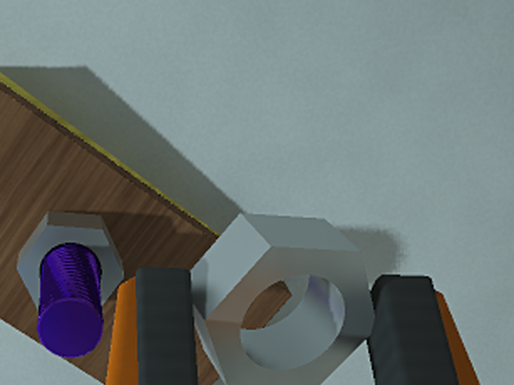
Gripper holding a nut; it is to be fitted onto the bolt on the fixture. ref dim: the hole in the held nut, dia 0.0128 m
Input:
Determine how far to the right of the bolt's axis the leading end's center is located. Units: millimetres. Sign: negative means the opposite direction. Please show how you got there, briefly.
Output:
Leading end at x=261, y=285, bolt at x=70, y=329
Gap along the axis ≈ 33.9 mm
Pushed straight on, it lands at x=220, y=210
Its miss has a component of 171.6 px right
Scale that way ≈ 5.97 px/mm
Offset = 171.6 / 5.97 = 28.7 mm
Answer: 28.7

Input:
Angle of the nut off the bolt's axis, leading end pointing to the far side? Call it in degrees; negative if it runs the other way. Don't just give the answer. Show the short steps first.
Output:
Leading end at x=261, y=285
10 mm back along its center line: x=292, y=323
If it were straight, that would be at x=277, y=316
The difference has a component of 10.3 px to the far side
At about 7.63 px/mm, that's 10.3 / 7.63 = 1.3 mm
Its back end leans asin(1.3 / 10) = 7° that way, so its leading end points to the near side
Answer: -7

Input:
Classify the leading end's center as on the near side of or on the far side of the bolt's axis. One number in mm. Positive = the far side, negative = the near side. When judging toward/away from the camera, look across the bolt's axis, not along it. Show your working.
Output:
Leading end at x=261, y=285, bolt at x=70, y=329
Gap along the axis ≈ 33.9 mm
Pushed straight on, it lands at x=220, y=210
Its miss has a component of 82.8 px to the near side
Scale that way ≈ 5.55 px/mm
Offset = 82.8 / 5.55 = 14.9 mm
Answer: -14.9

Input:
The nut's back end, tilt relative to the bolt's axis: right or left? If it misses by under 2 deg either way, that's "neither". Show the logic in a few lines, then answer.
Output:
Leading end at x=261, y=285
10 mm back along its center line: x=292, y=323
If it were straight, that would be at x=277, y=316
The difference has a component of 13.7 px right
At about 8.73 px/mm, that's 13.7 / 8.73 = 1.6 mm
Its back end leans asin(1.6 / 10) = 9° that way, so its leading end points left
Answer: Right
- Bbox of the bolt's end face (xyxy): [37, 298, 103, 358]
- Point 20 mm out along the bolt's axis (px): x=70, y=381
